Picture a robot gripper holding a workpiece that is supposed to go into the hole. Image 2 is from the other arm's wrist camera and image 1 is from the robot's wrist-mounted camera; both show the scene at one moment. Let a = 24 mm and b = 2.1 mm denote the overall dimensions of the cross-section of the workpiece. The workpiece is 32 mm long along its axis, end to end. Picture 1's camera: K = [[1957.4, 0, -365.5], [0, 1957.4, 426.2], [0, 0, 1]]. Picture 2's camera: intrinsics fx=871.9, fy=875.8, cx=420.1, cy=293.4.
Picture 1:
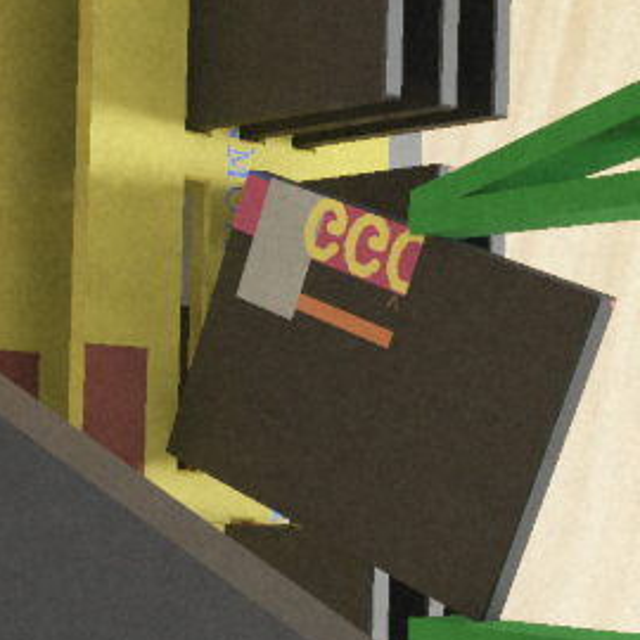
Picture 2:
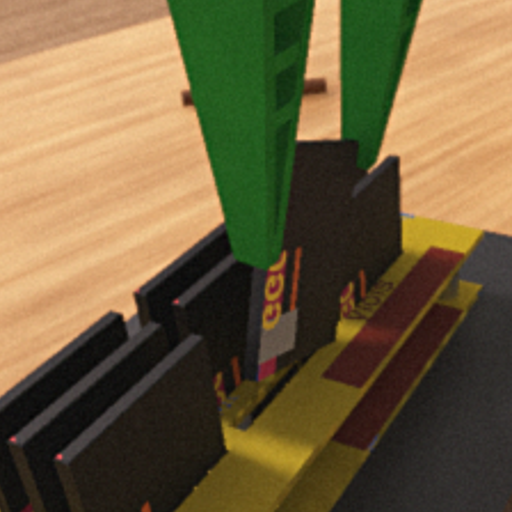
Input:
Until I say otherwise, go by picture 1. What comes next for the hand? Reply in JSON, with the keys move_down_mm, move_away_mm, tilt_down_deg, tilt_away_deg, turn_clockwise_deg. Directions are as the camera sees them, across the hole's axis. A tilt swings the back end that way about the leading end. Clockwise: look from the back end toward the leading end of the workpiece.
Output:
{"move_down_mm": 0.9, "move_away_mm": 2.6, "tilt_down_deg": -22, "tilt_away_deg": 2, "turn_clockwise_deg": 2}
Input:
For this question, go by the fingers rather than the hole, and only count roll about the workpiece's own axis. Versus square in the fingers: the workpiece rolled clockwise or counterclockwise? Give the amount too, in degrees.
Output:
0 degrees
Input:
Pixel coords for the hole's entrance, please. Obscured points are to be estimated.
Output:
(193, 325)
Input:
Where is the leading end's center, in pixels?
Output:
(213, 313)
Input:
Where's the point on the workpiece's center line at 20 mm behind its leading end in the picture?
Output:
(409, 402)
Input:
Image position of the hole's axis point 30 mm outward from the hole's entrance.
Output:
(517, 306)
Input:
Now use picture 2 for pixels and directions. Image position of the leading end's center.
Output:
(293, 359)
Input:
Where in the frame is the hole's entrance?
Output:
(283, 376)
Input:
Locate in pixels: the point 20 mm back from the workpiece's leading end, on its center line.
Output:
(307, 225)
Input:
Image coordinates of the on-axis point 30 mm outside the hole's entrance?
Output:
(260, 201)
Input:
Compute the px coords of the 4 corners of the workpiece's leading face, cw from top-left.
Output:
(243, 379), (324, 338), (335, 341), (256, 383)
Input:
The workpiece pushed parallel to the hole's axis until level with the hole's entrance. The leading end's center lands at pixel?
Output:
(296, 383)
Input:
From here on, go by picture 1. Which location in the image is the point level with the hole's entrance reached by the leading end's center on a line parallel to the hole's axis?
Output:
(170, 316)
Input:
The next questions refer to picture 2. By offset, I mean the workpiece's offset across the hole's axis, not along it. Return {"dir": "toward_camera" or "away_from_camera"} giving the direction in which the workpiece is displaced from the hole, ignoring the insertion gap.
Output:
{"dir": "toward_camera"}
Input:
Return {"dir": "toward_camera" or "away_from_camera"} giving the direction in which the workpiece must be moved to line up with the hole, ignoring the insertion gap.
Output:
{"dir": "away_from_camera"}
